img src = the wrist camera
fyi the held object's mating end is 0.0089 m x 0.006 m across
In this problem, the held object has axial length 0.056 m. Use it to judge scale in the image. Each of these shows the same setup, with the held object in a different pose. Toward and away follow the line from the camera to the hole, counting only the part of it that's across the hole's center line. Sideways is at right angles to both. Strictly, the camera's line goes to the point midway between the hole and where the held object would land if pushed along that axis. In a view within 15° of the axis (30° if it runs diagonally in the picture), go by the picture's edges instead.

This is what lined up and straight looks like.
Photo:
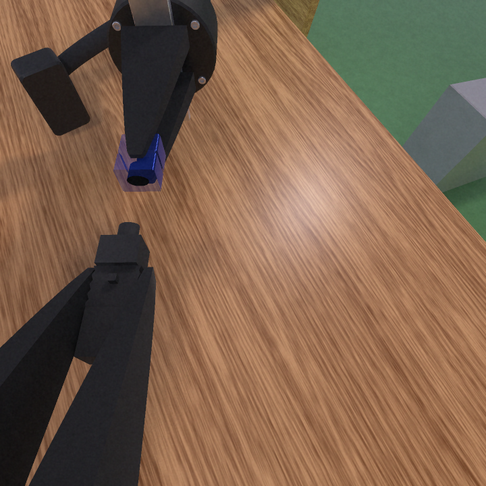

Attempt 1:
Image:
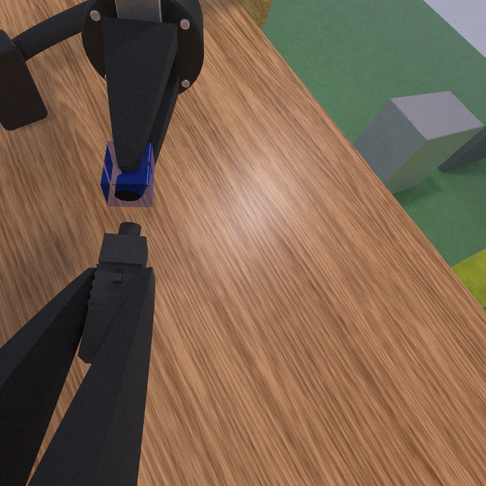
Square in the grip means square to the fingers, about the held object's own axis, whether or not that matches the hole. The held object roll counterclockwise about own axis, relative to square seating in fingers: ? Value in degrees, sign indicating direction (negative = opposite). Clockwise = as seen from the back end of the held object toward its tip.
-11

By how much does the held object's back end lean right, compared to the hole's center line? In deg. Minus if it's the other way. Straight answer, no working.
-4

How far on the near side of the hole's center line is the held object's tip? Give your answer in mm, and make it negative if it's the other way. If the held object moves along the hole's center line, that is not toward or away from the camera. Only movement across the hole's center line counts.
-11.1
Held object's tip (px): [130, 225]
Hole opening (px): [127, 195]
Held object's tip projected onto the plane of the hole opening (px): [132, 211]

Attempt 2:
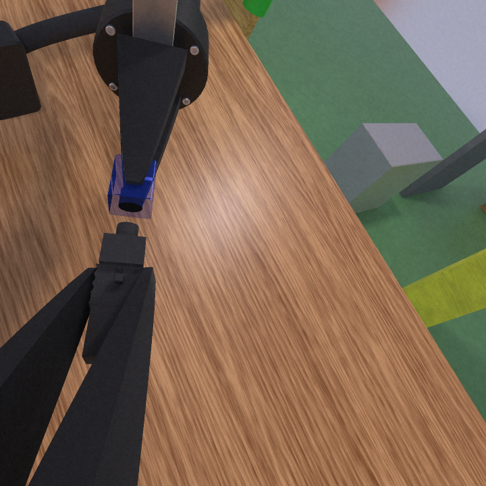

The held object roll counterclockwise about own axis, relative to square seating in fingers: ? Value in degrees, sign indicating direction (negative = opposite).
-16

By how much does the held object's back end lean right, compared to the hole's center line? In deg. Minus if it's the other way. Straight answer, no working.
0

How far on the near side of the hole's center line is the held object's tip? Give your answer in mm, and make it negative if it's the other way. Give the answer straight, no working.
-0.3

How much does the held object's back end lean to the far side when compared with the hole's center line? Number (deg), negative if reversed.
0
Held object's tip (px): [128, 225]
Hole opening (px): [130, 207]
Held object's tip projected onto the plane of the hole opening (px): [130, 207]

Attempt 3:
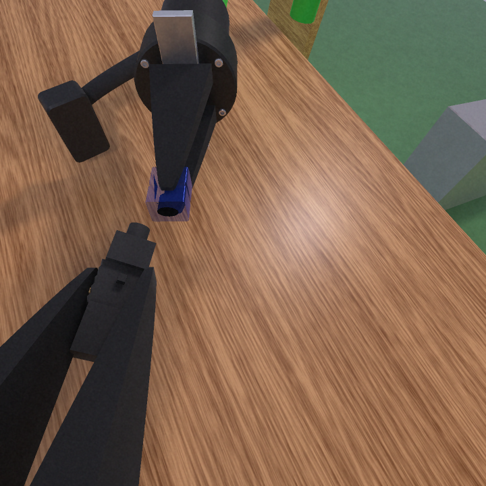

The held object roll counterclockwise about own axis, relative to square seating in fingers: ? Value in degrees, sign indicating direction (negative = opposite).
-25

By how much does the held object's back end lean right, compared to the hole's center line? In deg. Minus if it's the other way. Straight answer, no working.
-7

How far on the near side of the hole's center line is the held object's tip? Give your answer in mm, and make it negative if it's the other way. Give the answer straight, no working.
8.2

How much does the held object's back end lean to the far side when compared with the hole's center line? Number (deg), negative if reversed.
3
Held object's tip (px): [140, 226]
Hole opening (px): [167, 211]
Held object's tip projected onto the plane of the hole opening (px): [145, 197]

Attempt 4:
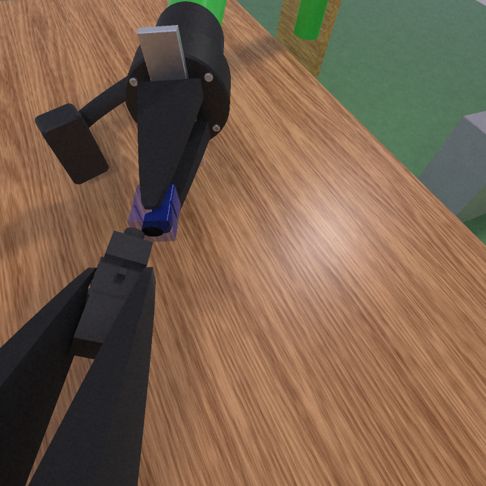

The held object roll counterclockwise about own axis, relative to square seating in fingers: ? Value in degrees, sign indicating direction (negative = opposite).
-25

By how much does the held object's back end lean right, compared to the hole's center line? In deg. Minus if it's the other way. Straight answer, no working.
-3

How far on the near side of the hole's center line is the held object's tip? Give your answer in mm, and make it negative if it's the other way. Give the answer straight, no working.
1.7

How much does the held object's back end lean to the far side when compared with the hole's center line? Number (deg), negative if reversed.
-8
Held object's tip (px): [134, 232]
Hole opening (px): [152, 231]
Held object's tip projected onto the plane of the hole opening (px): [136, 226]

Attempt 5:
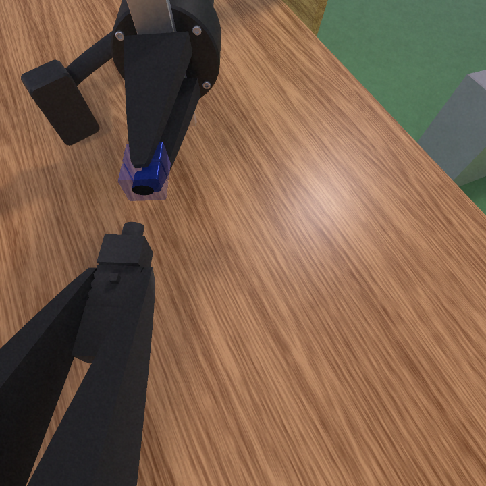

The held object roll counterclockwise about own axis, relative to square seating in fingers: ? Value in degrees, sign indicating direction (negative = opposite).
0

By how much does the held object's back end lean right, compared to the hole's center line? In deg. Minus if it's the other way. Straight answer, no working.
-3

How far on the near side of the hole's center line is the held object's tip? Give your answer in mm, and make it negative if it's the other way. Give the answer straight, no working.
2.3

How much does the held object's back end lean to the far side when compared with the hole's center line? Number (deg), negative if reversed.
1
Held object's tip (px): [134, 225]
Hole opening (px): [142, 190]
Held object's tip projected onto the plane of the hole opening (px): [141, 187]

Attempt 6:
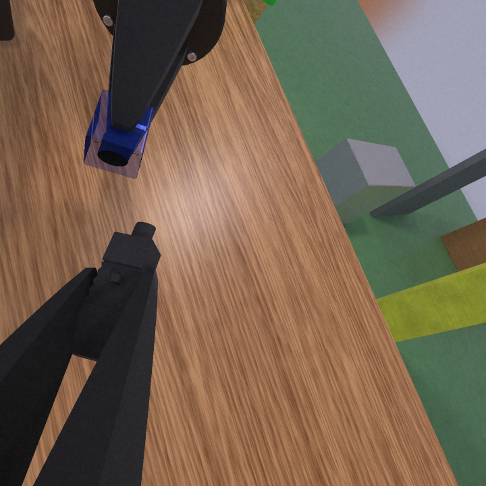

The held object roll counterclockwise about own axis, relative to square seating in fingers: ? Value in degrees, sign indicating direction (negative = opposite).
0

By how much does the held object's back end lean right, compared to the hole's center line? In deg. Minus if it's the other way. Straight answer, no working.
-9

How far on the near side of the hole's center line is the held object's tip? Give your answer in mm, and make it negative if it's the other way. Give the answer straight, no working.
-30.1

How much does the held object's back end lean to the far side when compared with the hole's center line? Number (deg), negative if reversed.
6
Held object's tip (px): [146, 225]
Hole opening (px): [112, 158]
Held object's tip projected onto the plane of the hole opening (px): [148, 215]

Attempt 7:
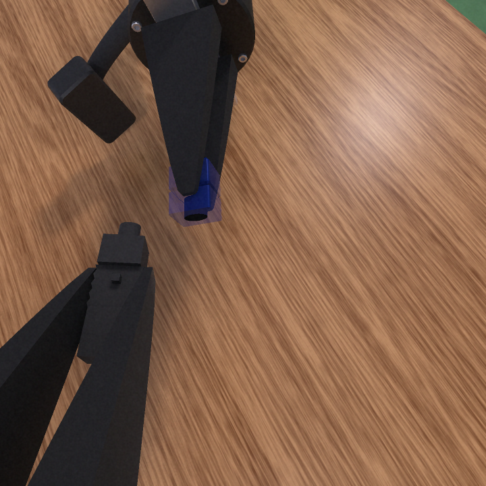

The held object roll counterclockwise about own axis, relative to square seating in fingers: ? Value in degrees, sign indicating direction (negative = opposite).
-7

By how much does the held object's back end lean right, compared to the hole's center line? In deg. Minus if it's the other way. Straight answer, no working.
-6

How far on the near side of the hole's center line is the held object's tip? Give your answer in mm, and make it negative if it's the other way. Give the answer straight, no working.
-8.7

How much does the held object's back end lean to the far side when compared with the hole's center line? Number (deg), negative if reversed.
-10
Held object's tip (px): [130, 225]
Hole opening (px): [196, 217]
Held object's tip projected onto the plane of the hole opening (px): [130, 223]
